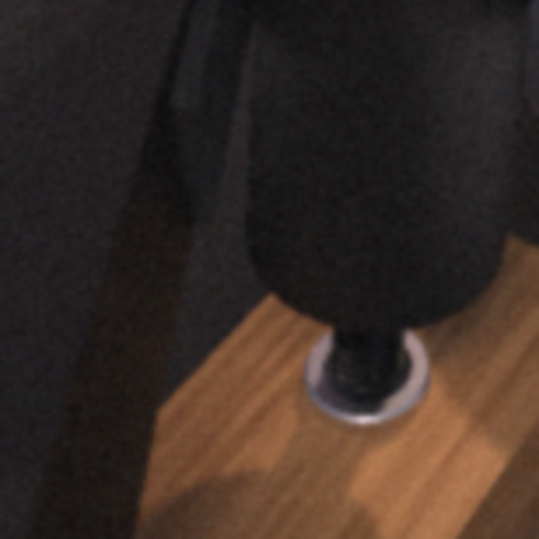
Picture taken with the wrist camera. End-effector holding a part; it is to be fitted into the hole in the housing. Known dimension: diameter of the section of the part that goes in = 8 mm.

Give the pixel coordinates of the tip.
[366, 364]

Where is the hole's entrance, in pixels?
[367, 366]

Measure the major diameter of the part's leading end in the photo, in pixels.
72 px

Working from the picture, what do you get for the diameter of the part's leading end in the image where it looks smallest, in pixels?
59 px

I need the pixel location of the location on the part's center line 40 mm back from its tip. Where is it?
[389, 65]

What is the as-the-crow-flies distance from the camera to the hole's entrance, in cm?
19.0 cm

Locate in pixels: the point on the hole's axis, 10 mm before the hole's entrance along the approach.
[366, 297]

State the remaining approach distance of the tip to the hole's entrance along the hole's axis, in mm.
0.4 mm

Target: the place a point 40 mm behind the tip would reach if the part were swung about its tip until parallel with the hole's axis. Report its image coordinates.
[361, 63]

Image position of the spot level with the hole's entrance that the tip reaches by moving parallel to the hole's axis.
[366, 366]

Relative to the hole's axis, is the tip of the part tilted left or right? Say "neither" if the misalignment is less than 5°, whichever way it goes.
neither

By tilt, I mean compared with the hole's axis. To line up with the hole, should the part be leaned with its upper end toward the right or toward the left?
Its upper end should be leaned toward the left.

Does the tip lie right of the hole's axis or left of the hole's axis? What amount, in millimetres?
left, 0.1 mm

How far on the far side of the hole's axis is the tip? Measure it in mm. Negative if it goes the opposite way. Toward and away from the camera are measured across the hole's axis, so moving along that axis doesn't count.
-0.1

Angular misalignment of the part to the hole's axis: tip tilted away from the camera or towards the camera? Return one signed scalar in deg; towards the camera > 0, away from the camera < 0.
-1

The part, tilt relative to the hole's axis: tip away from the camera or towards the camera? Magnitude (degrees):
away, 1°

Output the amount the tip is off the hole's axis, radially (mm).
0.1 mm
